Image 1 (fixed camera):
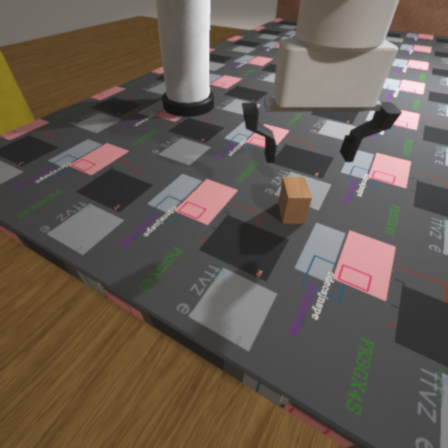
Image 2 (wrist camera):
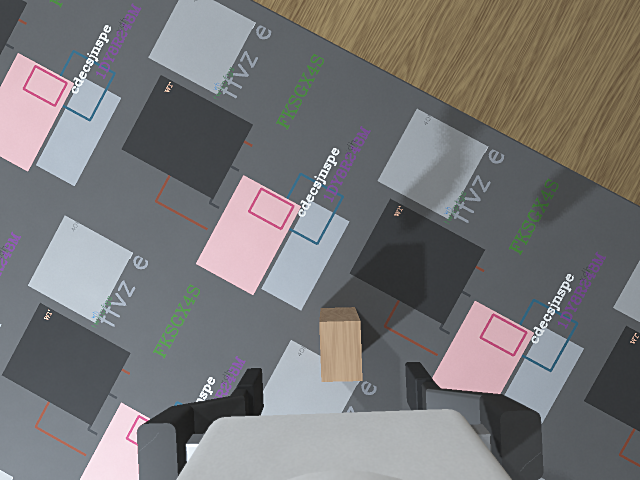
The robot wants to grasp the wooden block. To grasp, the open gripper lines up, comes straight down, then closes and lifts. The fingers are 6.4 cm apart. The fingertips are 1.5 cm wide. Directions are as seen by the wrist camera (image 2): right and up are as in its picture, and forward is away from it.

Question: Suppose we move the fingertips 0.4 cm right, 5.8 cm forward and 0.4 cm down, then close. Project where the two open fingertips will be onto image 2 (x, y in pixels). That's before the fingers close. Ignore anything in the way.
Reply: [285, 352] and [387, 348]

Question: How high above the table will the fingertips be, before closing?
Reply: 0.8 cm

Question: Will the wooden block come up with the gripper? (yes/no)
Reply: yes

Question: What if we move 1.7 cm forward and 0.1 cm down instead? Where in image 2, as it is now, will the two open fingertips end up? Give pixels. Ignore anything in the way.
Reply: [269, 373] and [396, 368]

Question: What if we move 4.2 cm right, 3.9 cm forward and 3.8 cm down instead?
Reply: [348, 422] and [461, 418]

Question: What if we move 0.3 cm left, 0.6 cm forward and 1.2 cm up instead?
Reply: [257, 356] and [395, 350]

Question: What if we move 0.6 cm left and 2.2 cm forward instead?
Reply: [259, 368] and [383, 363]

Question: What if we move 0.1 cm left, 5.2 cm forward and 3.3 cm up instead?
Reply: [277, 294] and [382, 290]

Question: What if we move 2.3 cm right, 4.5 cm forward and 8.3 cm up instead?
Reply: [315, 212] and [424, 207]

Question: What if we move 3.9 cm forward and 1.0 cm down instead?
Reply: [275, 373] and [387, 368]

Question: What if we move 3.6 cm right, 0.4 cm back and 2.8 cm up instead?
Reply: [343, 328] and [491, 322]
